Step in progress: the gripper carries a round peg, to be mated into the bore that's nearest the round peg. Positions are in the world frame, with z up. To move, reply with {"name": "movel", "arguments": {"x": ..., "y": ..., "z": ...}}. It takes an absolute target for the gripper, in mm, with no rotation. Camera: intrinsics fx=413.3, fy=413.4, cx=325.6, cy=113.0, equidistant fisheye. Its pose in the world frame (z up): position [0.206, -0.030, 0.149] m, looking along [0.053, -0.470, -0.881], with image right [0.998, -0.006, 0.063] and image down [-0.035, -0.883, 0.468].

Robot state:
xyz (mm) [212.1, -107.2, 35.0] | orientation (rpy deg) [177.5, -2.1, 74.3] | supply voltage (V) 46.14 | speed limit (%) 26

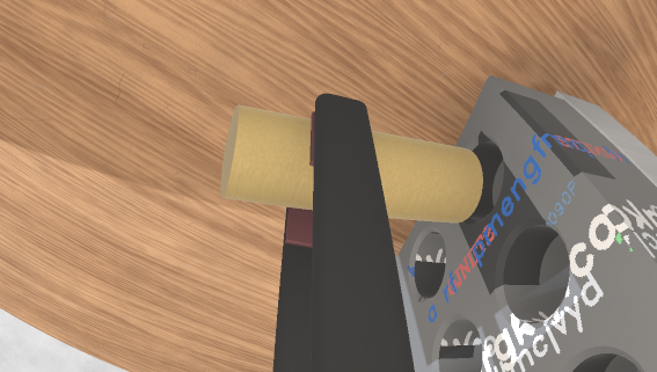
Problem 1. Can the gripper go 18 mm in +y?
{"name": "movel", "arguments": {"x": 212.1, "y": -89.2, "z": 35.0}}
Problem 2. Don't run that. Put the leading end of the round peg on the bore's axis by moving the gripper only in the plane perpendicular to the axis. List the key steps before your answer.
Now at [212.1, -107.2, 35.0]
Move by [1.3, 4.3, 0.6]
x: 212.1 + 1.3 = 213.4
y: -107.2 + 4.3 = -102.9
z: 35.0 + 0.6 = 35.6
Answer: {"name": "movel", "arguments": {"x": 213.4, "y": -102.9, "z": 35.6}}
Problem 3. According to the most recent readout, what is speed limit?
26%
